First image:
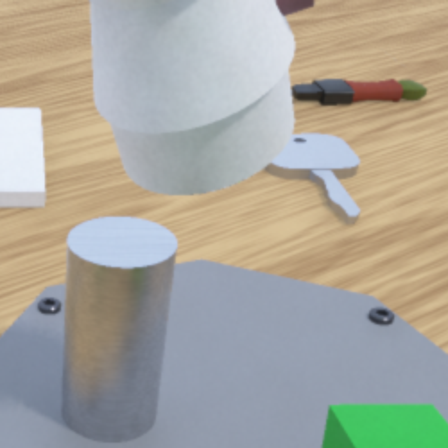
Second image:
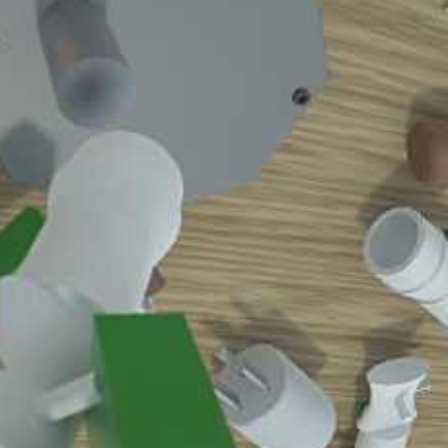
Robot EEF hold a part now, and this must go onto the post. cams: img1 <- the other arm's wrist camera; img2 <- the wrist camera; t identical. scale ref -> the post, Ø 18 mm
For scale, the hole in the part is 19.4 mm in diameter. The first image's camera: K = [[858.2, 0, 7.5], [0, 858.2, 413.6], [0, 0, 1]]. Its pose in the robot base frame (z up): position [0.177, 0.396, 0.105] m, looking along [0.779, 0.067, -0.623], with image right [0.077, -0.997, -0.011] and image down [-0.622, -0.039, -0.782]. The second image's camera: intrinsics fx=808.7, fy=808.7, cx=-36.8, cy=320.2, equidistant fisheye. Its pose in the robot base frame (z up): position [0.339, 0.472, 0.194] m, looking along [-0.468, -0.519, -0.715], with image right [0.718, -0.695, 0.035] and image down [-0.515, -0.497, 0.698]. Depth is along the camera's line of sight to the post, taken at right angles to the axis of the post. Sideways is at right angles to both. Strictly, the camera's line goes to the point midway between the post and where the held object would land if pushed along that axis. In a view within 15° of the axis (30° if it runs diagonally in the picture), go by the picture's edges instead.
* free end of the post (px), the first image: x=121, y=240
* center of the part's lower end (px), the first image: x=205, y=138
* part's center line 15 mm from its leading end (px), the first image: x=185, y=45
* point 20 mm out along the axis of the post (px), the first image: x=131, y=119
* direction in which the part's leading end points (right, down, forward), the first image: [0.35, 0.58, 0.73]
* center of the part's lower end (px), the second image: x=125, y=183
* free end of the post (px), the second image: x=96, y=93
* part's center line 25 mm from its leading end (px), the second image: x=98, y=247
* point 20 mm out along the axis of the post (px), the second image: x=113, y=141
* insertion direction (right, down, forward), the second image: [-0.03, -0.70, 0.72]
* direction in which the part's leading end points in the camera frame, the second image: [0.36, -0.60, 0.71]
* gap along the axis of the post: 19.0 mm
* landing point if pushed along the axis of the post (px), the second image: x=109, y=136
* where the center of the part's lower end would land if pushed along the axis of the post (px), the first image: x=189, y=256
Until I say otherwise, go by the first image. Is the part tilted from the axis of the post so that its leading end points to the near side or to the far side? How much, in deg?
16° to the far side
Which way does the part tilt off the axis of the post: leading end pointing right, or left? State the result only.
right
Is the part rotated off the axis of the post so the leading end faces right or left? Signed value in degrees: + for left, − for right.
-17
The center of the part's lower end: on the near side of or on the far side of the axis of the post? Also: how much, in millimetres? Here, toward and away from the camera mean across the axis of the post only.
3.7 mm to the near side
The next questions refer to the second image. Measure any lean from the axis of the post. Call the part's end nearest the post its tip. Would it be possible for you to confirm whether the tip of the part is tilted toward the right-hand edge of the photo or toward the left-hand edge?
It is tilted toward the right-hand edge.
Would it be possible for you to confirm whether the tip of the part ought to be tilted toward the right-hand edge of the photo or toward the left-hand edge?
It ought to be tilted toward the left-hand edge.
